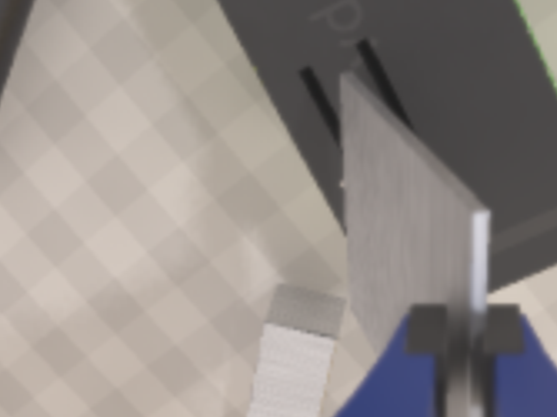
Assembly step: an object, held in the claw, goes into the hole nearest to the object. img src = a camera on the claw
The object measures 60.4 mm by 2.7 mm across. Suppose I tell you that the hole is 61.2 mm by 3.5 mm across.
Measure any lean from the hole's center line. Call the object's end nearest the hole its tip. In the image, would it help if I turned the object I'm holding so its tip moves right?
Yes
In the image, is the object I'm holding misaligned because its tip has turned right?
No
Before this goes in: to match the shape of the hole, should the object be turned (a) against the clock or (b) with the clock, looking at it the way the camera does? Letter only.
a
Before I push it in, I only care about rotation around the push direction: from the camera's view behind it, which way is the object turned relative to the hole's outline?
Clockwise
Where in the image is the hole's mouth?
x=361, y=176
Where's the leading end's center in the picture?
x=350, y=195
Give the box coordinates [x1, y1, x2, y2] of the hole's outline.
[297, 65, 422, 280]
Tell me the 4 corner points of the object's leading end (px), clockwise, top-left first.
x=339, y=72, x=351, y=71, x=360, y=306, x=349, y=308
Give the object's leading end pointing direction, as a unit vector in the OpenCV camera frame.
[-0.37, -0.42, 0.83]
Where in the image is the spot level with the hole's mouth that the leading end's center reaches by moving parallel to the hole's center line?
x=355, y=176
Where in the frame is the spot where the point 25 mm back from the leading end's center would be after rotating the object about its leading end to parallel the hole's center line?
x=338, y=236
